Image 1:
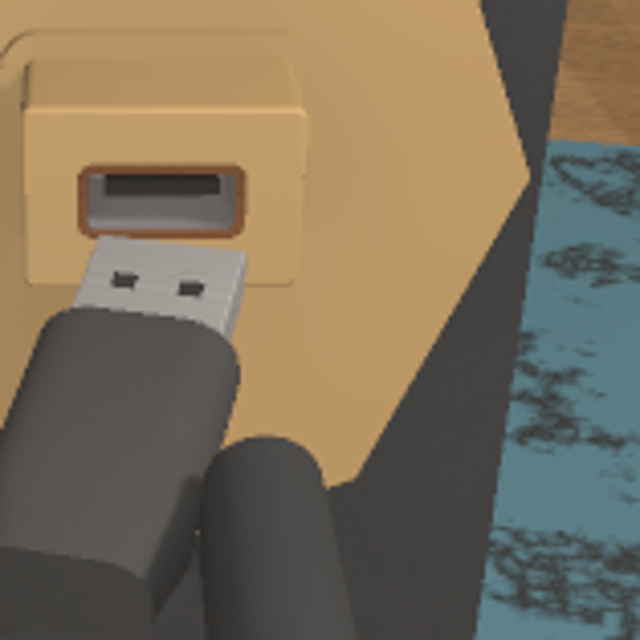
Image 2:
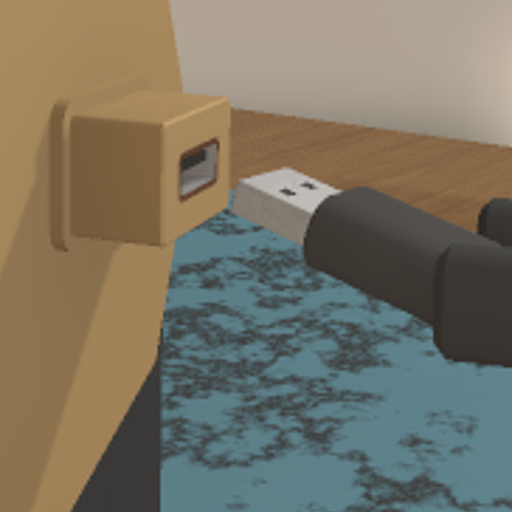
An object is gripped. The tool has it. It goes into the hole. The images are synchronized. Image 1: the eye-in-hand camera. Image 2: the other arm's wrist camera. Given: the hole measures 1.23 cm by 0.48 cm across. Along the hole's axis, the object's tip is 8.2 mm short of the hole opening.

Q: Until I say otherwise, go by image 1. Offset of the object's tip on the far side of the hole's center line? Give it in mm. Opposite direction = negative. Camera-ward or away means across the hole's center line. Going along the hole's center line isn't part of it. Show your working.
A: Image 1: tip at [172, 264], hole at [161, 201]
Image 2: tip at [258, 188], hole at [199, 168]
Let g be the gap along the axis, d the offset away from image 1's camera, and s the offset to the right in image 1
s ≈ 0.4 mm
In image 1 it looks 5.0 mm out along the axis: 0.38 g + 0.93 d = 5.0
In image 2 it looks 8.0 mm out along the axis: 0.93 g + 0.12 d + 0.34 s = 8.0
Solving: g = 8.2 mm, d = 2.0 mm
So: 2.0
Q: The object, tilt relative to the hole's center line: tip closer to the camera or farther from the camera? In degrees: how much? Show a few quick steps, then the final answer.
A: Tip at [172, 264]
30 mm back along its center line: [85, 521]
If it were straight, that would be at [190, 446]
The difference has a component of 76.6 px farther from the camera
At about 12.54 px/mm, that's 76.6 / 12.54 = 6.1 mm
Its tail end leans asin(6.1 / 30) = 12° that way, so its tip points closer to the camera
So: 12° closer
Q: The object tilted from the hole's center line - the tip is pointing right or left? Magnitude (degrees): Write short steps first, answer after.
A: Tip at [172, 264]
30 mm back along its center line: [85, 521]
If it were straight, that would be at [190, 446]
The difference has a component of 113.2 px left
At about 14.63 px/mm, that's 113.2 / 14.63 = 7.7 mm
Its tail end leans asin(7.7 / 30) = 15° that way, so its tip points right
So: 15° right
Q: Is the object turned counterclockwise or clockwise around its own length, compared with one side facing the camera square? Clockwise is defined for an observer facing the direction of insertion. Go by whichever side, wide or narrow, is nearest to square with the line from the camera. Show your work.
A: Across its tip, its midline runs from [99, 255] to [246, 273]
Square to the camera, that would run from [101, 240] to [243, 287]
So it's rolled about 14° counterclockwise
So: counterclockwise
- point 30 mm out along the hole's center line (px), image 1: [176, 364]
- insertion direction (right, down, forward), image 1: [0.02, -0.55, 0.83]
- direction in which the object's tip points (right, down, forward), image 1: [0.25, -0.71, 0.65]
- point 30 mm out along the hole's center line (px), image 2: [421, 191]
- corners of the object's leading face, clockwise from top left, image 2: [237, 179], [286, 166], [279, 197], [229, 212]
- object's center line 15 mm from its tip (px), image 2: [354, 232]
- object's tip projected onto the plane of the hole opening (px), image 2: [200, 182]
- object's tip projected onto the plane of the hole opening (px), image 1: [168, 224]
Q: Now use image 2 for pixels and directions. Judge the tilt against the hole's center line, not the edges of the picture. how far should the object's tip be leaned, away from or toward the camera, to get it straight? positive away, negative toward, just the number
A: -10°
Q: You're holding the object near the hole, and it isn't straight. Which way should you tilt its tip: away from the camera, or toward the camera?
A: toward
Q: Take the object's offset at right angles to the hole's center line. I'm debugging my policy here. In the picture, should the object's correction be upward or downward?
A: Upward
